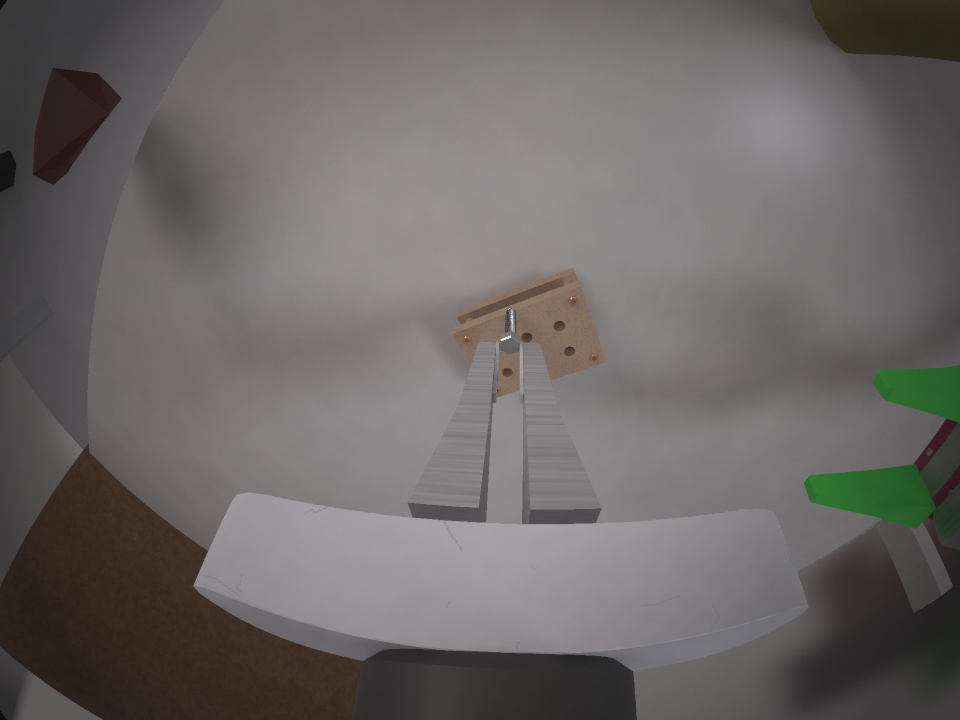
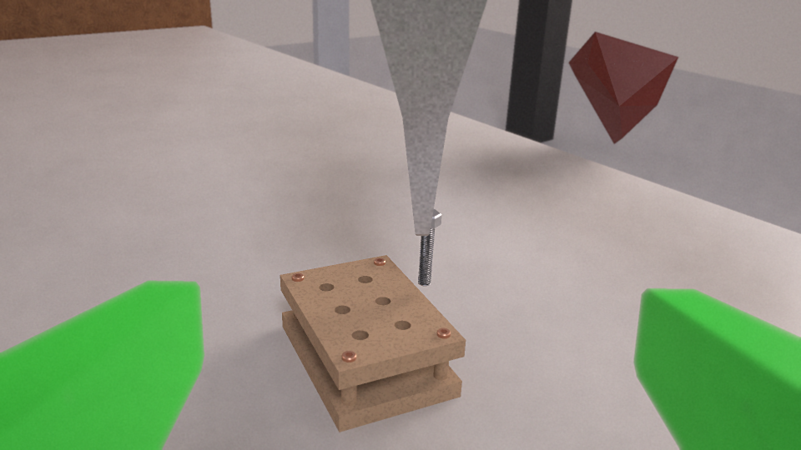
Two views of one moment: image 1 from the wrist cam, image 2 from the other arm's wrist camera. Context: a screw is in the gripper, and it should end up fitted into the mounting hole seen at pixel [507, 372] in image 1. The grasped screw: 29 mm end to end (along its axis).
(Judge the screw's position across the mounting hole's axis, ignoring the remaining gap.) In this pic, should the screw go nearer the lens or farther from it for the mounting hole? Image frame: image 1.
Farther
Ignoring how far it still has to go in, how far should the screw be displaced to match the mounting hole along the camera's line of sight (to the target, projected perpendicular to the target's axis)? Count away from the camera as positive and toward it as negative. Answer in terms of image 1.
+36.6 mm
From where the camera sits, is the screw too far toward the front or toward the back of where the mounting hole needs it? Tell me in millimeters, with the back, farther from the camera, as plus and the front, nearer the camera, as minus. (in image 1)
-36.6 mm
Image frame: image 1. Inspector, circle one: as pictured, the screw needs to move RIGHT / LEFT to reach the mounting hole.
Left
